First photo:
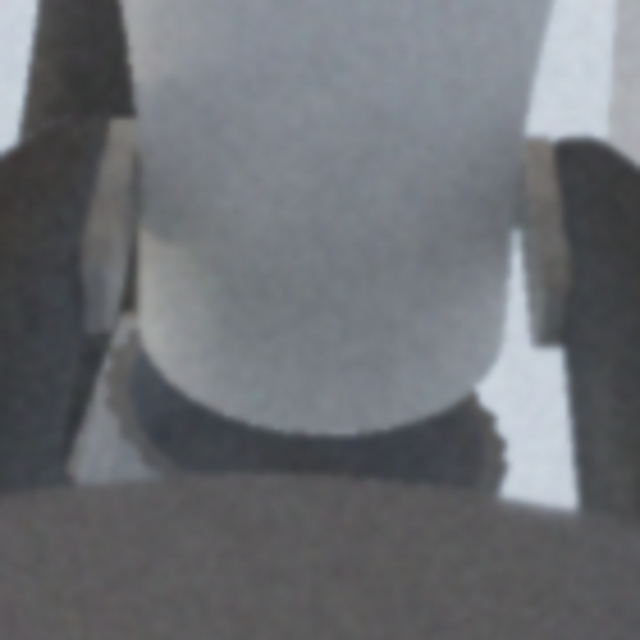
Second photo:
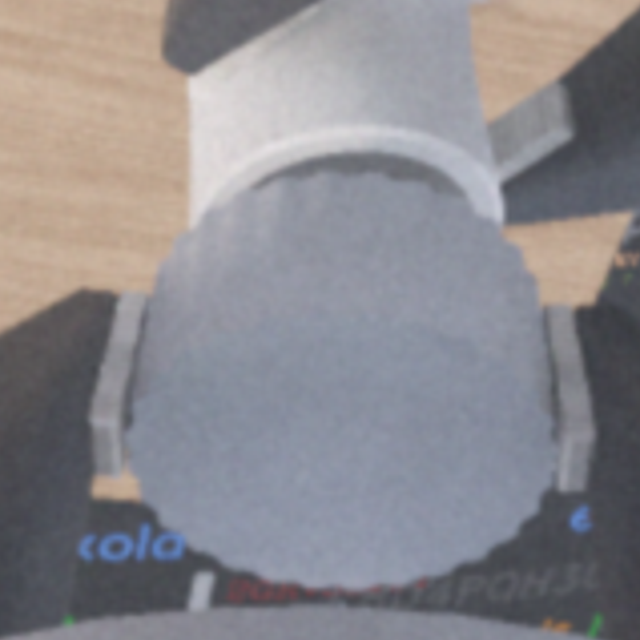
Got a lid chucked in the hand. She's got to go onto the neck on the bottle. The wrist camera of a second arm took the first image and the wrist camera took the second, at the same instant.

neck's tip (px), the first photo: (322, 326)
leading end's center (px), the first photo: (308, 414)
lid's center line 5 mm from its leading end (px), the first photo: (294, 458)
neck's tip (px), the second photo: (349, 235)
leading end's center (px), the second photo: (345, 322)
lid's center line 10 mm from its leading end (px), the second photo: (342, 402)
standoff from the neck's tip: 10.0 mm
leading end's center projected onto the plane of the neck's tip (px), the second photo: (336, 236)
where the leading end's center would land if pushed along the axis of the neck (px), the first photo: (312, 320)
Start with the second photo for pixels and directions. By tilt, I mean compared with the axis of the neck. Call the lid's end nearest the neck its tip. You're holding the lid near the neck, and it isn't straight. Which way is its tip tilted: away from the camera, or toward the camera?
away
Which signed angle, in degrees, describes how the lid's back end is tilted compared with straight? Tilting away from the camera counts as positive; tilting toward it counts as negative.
-11.2°
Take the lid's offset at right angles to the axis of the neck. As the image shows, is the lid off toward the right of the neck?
No
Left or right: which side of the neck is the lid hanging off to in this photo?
left
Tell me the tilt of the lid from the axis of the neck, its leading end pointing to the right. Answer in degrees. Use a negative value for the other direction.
5.1
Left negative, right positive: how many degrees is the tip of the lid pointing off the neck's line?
5.1°
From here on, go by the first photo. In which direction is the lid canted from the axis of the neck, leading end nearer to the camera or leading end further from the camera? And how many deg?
4.0° further
